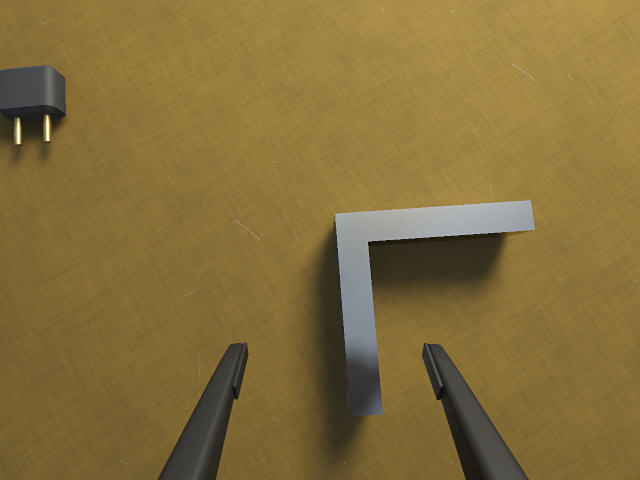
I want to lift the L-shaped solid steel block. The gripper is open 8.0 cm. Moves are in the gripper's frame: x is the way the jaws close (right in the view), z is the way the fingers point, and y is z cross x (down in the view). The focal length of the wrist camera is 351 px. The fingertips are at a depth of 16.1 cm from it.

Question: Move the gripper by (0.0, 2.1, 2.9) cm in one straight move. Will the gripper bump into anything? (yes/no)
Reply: no

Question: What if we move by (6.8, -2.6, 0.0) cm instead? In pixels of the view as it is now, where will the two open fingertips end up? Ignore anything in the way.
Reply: (402, 304) and (591, 304)

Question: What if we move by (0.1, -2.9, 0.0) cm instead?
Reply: (244, 297) and (435, 298)

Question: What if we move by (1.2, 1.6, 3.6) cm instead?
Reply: (282, 322) and (422, 323)

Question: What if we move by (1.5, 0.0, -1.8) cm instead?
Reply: (276, 380) and (470, 381)

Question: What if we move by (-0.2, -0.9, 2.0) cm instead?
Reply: (249, 305) and (410, 305)

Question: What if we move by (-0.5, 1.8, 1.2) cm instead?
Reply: (244, 357) and (401, 357)

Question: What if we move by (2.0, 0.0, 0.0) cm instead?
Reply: (290, 348) and (465, 349)

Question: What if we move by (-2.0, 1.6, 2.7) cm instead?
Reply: (222, 333) and (368, 333)
